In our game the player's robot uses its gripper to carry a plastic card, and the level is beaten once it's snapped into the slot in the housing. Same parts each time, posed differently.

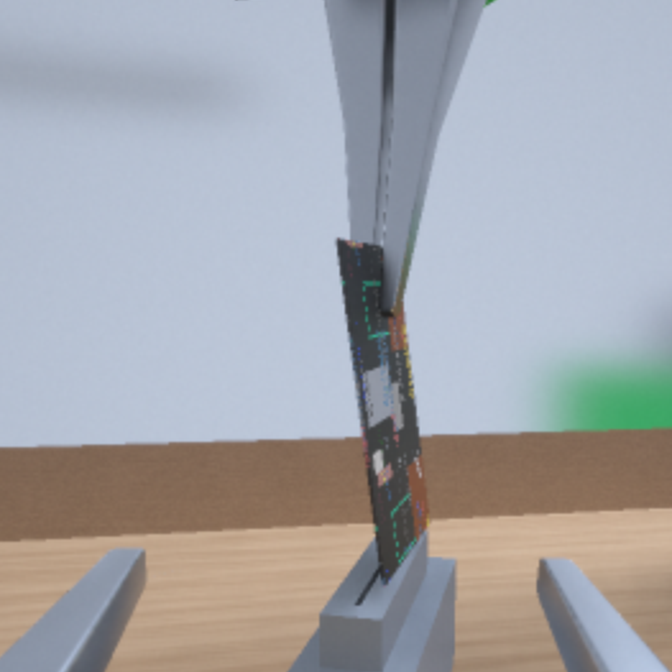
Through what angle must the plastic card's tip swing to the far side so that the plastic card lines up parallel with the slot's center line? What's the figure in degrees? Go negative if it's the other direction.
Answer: +2
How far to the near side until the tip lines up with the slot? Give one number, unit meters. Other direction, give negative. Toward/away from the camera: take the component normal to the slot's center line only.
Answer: +0.0054
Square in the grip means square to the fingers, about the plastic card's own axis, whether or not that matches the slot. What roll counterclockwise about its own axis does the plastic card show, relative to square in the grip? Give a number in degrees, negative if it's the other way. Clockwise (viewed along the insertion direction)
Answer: 0
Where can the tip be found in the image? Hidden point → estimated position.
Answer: (409, 552)
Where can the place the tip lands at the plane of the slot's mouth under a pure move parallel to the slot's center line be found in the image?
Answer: (409, 559)

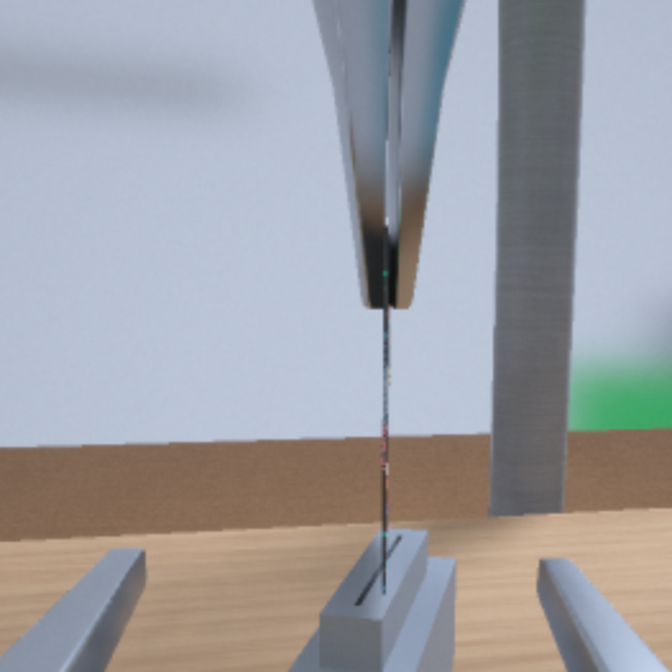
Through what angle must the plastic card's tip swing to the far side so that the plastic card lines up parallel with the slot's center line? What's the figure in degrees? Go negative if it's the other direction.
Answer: 0
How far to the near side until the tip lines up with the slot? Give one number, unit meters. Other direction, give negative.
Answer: -0.0022
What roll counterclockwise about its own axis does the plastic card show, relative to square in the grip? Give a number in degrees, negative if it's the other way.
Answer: -18
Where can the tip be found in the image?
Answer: (385, 556)
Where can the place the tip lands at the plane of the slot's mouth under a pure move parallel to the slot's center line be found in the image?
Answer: (385, 569)

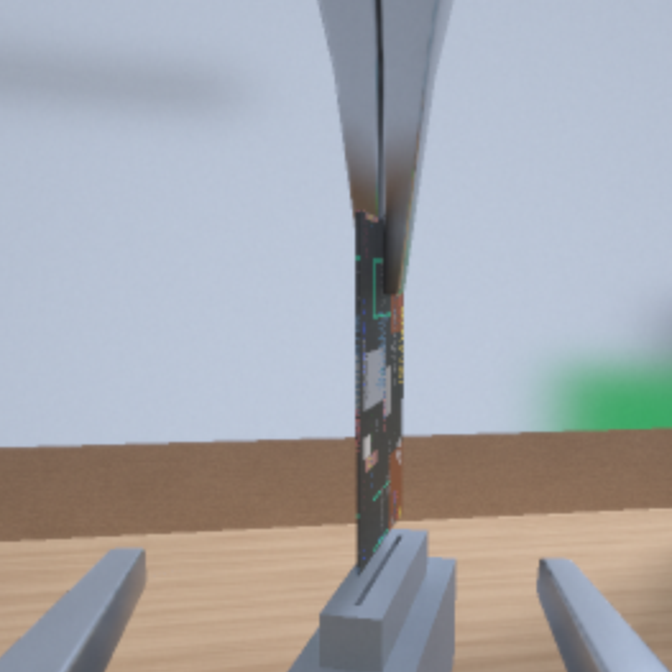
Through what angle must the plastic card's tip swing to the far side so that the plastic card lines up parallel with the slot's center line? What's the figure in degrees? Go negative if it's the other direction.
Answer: 0
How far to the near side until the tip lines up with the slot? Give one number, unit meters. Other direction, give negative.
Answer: 0.0000
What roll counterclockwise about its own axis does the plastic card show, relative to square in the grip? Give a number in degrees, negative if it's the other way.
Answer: 0
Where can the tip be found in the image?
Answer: (381, 541)
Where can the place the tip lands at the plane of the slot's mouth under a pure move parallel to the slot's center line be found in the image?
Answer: (381, 566)

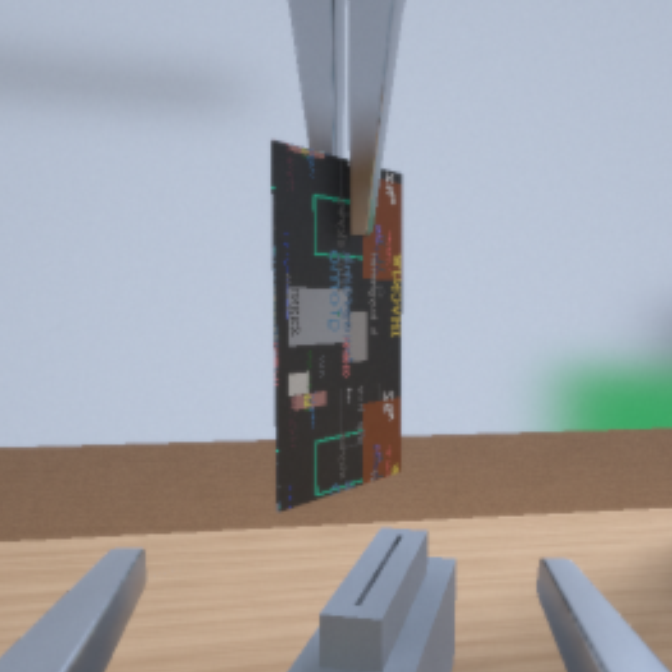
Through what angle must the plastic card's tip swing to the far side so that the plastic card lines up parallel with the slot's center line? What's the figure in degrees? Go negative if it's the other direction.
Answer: +1
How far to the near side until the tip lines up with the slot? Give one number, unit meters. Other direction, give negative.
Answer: -0.0016
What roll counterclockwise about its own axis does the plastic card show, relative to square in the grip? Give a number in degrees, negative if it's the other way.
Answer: -21
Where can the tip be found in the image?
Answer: (345, 490)
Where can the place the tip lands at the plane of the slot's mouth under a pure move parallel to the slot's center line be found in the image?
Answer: (345, 568)

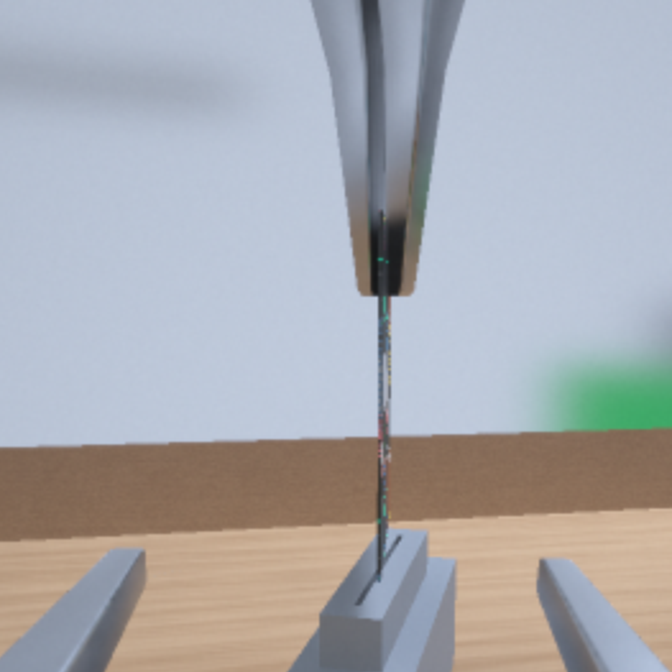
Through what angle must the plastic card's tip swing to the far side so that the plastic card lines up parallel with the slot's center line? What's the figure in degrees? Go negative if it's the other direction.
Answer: 0
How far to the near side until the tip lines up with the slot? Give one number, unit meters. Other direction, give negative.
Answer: -0.0026
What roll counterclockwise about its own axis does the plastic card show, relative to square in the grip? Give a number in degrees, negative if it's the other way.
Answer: +30
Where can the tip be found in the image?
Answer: (384, 545)
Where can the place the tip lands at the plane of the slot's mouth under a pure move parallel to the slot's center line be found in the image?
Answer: (383, 569)
